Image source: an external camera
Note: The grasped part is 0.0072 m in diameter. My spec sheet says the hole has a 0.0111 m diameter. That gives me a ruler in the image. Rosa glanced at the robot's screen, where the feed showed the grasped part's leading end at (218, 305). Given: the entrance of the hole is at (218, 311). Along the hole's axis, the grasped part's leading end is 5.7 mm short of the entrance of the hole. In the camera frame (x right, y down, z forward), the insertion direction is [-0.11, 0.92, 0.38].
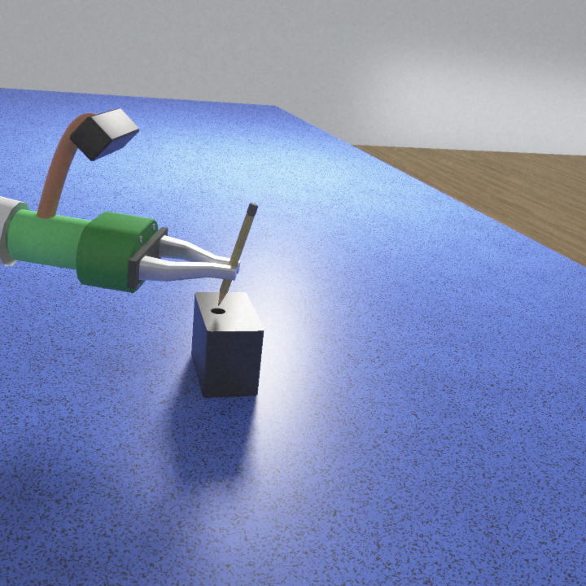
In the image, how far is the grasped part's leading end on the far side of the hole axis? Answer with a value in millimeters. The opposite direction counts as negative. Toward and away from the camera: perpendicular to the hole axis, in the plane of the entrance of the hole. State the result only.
-1.9

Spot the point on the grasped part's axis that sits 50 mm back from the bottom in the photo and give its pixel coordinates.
(238, 249)

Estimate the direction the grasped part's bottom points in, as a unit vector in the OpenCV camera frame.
[-0.34, 0.87, 0.36]

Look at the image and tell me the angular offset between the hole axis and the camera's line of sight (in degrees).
66 deg

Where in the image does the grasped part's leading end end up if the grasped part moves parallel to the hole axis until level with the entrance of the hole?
(218, 312)
